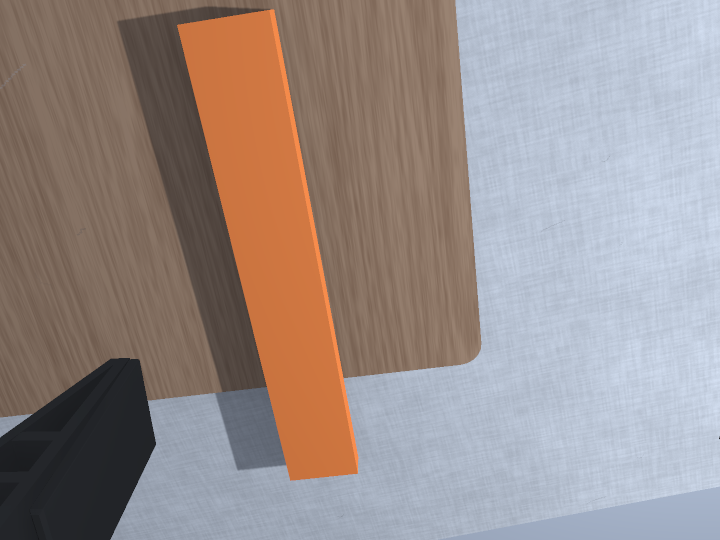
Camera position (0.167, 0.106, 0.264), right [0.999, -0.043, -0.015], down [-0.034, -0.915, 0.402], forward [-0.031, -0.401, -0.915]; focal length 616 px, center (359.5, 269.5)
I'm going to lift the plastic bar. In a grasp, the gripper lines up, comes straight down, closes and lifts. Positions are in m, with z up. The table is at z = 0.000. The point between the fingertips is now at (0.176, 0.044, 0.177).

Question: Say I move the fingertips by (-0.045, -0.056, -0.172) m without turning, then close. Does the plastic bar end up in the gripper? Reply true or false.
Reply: true

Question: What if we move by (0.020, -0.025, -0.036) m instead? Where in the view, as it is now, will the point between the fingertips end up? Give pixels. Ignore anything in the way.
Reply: (505, 392)

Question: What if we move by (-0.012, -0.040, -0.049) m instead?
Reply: (372, 415)

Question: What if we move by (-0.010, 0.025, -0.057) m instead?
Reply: (370, 172)
